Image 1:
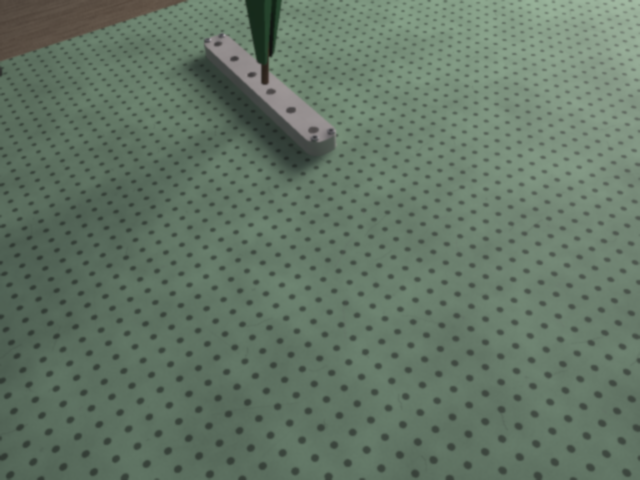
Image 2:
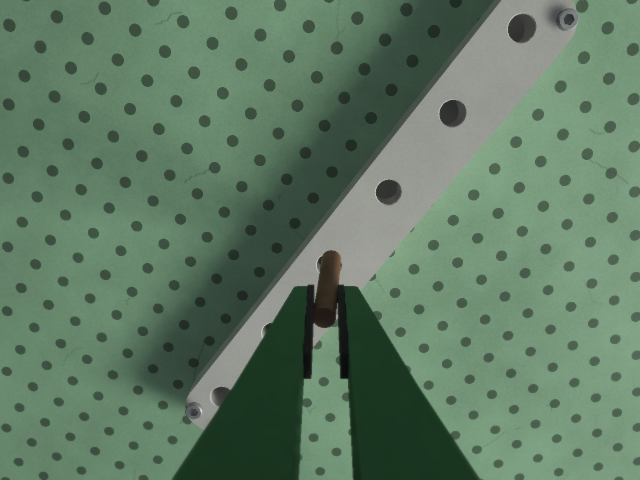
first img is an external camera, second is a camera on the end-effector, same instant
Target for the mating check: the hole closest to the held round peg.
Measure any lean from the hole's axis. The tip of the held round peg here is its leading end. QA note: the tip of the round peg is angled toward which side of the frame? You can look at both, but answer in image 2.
Right

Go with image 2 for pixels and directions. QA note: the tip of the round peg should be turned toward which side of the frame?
Left

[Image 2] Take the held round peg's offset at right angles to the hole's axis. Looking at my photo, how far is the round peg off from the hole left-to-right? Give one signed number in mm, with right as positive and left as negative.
+1 mm

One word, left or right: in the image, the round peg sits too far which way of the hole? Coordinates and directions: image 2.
right

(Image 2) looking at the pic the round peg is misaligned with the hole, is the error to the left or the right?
to the right

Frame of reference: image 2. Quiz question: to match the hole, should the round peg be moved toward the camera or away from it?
Away from it

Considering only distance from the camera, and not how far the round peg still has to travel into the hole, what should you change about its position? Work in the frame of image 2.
Move it farther from the camera

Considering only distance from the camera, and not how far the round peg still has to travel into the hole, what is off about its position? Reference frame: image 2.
It is too close to the camera

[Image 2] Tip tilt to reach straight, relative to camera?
8° away from the camera.

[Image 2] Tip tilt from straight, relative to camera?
8° toward the camera.
